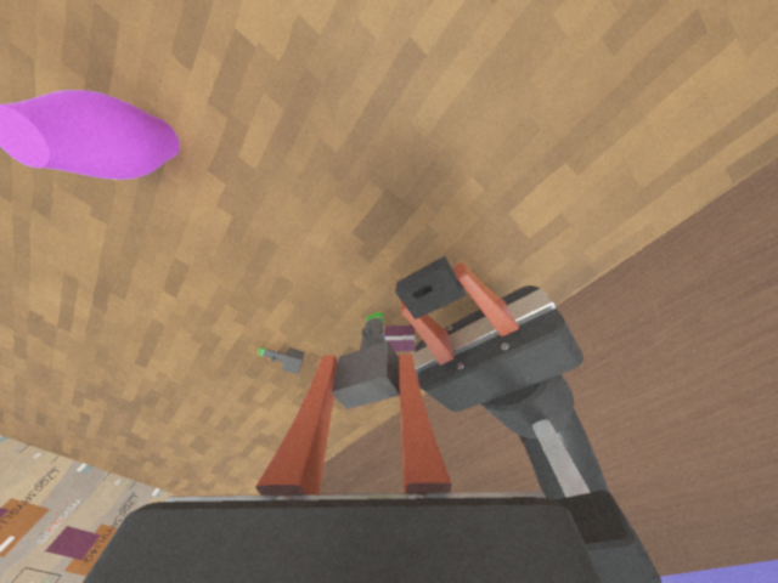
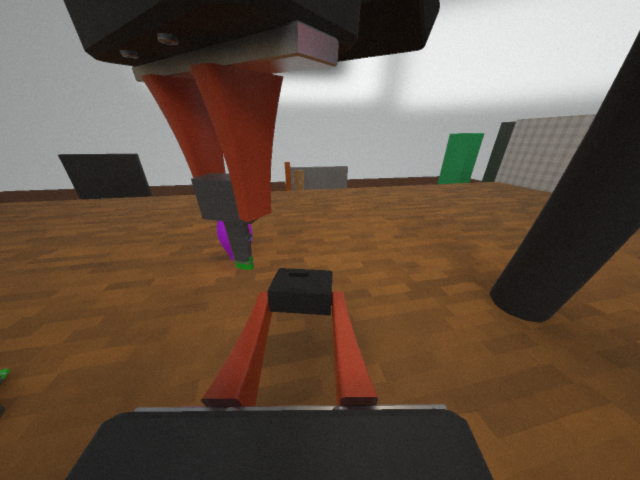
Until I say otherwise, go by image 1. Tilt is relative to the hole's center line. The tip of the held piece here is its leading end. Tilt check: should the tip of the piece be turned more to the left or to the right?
right
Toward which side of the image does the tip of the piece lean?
Left
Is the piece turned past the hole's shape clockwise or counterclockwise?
clockwise
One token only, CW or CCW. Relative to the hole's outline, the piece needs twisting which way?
CCW
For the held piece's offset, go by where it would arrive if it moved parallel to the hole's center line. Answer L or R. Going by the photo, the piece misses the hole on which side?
L
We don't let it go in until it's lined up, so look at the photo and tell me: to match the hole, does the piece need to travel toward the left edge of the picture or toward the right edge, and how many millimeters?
Toward the right edge, 27.1 mm
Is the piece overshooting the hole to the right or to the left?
left
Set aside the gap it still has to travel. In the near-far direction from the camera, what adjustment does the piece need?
Move it nearer the camera.
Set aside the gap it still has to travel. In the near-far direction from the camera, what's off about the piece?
It's too far from the camera.
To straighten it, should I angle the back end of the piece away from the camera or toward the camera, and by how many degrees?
Toward the camera, 5 degrees
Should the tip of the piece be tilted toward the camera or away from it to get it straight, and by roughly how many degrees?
Away from the camera, 5°
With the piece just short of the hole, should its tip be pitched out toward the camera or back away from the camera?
Back away from the camera
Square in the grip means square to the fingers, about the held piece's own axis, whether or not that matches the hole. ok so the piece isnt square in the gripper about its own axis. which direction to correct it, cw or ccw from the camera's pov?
cw
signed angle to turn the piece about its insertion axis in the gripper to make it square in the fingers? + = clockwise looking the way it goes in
+25°
